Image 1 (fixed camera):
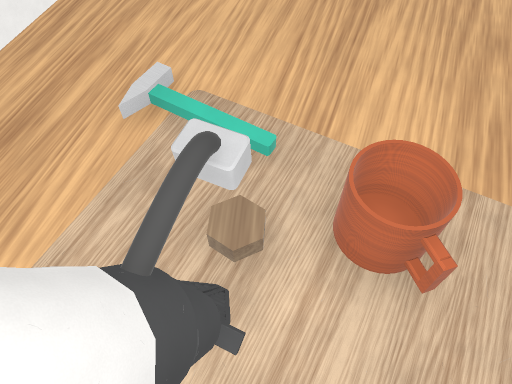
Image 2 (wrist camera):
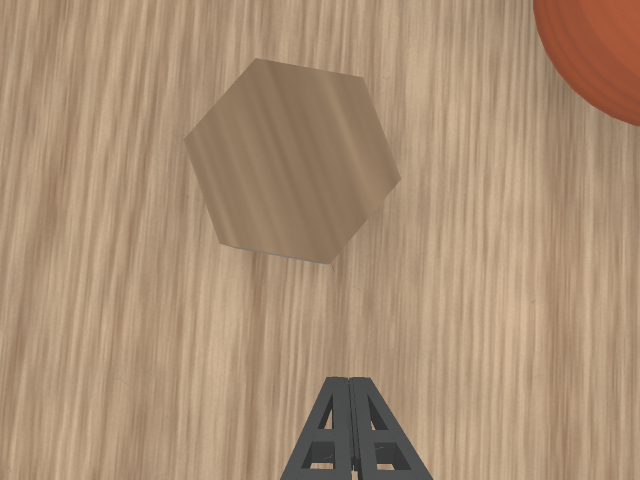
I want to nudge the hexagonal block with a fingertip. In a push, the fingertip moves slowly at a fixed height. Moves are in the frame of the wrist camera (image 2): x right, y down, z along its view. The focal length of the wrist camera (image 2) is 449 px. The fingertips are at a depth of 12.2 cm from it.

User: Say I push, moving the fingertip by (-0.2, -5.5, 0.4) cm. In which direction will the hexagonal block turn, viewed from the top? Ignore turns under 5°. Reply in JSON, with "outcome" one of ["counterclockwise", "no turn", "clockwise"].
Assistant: {"outcome": "counterclockwise"}

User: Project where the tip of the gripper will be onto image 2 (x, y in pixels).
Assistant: (338, 182)

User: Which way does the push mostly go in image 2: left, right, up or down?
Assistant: up

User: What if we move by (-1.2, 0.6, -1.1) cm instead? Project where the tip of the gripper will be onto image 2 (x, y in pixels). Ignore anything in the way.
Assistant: (301, 421)

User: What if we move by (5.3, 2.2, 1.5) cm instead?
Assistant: (518, 439)

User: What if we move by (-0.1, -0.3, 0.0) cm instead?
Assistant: (343, 371)

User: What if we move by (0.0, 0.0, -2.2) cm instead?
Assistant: (354, 415)
